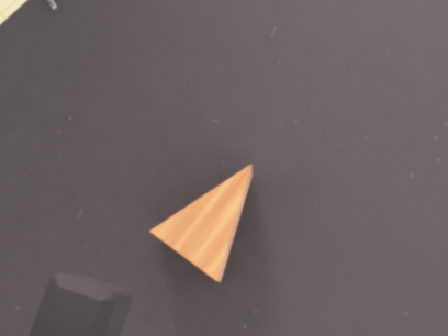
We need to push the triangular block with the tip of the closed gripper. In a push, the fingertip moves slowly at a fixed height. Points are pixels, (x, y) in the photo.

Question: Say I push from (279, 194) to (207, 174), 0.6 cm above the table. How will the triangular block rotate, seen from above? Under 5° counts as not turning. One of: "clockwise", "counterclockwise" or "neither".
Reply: counterclockwise
